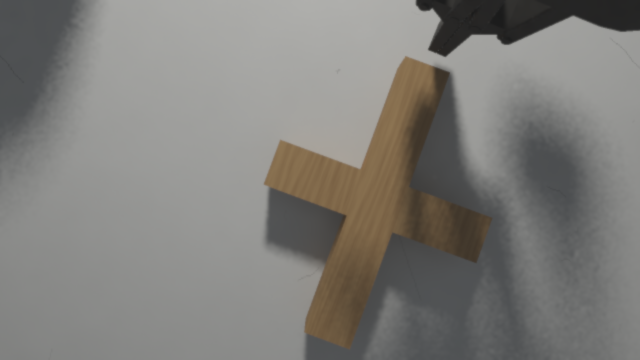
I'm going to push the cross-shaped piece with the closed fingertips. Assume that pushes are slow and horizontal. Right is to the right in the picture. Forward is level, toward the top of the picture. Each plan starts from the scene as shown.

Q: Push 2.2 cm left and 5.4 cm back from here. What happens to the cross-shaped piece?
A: It slides along with almost no turn.

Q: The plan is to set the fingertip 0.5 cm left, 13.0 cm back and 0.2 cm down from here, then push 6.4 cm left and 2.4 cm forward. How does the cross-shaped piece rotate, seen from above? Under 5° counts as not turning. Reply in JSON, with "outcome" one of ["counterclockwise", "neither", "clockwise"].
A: {"outcome": "clockwise"}

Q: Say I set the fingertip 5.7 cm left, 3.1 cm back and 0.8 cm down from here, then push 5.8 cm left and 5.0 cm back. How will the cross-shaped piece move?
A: It slides, and turns counterclockwise by about 20° (seen from above).

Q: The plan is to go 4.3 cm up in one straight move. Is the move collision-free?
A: Yes.

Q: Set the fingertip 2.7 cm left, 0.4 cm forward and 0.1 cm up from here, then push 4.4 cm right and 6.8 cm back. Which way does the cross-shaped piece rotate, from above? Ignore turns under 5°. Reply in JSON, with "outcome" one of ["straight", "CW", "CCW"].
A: {"outcome": "CW"}

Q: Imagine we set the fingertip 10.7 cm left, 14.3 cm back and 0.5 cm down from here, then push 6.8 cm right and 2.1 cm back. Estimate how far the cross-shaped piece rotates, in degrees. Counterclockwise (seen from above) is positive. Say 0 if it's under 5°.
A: 27

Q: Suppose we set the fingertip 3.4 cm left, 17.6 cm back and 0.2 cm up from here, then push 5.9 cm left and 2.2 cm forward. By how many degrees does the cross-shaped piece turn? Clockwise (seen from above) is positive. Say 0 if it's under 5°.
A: 28

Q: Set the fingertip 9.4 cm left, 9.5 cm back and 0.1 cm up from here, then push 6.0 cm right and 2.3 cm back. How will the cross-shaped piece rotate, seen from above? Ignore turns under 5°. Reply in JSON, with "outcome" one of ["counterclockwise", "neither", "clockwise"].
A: {"outcome": "counterclockwise"}

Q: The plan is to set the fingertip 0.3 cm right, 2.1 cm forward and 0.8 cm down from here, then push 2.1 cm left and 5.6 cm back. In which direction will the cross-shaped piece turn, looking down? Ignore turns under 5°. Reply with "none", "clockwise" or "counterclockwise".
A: none

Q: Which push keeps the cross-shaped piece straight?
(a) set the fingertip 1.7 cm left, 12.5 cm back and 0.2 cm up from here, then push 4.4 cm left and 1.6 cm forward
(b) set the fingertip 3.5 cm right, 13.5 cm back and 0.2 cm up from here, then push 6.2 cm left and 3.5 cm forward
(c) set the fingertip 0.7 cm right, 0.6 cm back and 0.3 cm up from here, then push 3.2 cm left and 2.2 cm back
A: (b)

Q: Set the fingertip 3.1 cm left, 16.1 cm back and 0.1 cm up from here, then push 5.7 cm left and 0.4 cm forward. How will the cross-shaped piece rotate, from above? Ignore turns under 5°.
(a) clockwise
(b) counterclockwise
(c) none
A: a

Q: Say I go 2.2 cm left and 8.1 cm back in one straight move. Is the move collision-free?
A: No

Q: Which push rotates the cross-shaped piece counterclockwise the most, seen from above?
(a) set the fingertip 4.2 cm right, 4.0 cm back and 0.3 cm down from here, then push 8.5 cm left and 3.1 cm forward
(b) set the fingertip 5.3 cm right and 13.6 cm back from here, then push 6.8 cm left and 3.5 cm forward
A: (a)
